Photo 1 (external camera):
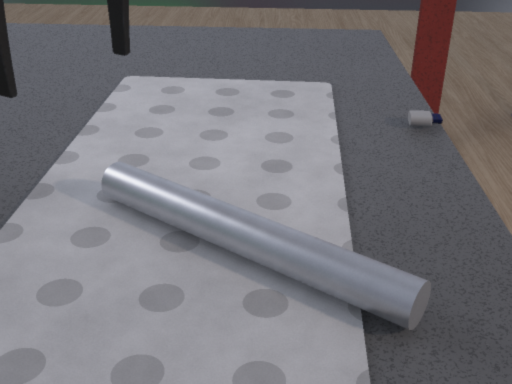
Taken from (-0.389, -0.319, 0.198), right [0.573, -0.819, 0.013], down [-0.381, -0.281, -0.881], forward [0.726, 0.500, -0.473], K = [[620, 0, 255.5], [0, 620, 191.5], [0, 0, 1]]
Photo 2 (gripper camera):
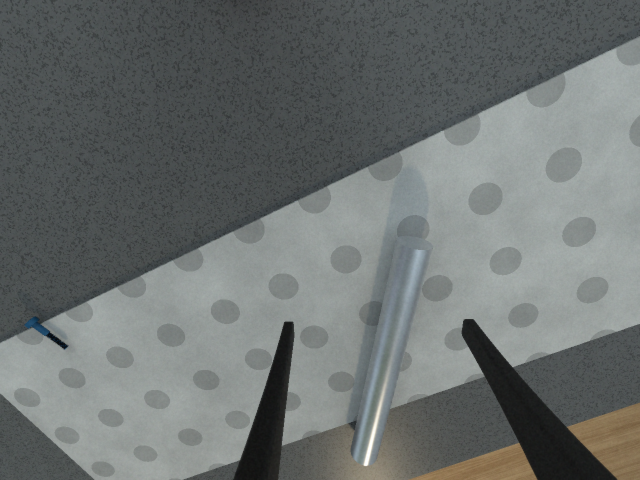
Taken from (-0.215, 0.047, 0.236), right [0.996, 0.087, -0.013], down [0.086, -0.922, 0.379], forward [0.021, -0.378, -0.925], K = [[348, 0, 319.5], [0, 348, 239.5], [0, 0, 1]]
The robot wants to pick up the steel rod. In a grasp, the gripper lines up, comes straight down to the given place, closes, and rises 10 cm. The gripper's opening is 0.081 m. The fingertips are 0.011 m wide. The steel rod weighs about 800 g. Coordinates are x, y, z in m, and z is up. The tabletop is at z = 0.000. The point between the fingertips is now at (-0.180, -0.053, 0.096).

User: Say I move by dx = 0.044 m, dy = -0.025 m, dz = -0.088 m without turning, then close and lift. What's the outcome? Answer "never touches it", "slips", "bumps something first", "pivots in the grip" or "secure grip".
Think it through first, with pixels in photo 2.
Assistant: Open fingertips: (360, 289) and (469, 287)
Their height above the table: 0.008 m
Way in: clear.
The fingers overlap it by 0.017 m from their tips.
Width at the pads: 0.026 m
Once gripped, the pads press on it about 10° from head-on.
Weight: about 800 g
Center of mass: (385, 362), 0.066 m horizontally from the middle of where it's gripped
That's more twist than the pads can resist.
Answer: pivots in the grip

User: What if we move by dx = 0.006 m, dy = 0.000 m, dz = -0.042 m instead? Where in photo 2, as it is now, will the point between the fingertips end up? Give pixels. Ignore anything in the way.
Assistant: (377, 284)

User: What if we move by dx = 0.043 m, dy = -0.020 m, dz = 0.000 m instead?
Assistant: (455, 367)

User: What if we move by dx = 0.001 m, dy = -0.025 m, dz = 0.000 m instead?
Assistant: (373, 368)

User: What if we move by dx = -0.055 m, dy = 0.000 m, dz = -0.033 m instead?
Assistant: (273, 283)

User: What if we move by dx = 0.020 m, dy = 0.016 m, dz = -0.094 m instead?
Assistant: (390, 231)

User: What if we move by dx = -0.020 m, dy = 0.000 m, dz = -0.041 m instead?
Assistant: (333, 282)

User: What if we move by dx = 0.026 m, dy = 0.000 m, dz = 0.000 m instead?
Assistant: (431, 332)
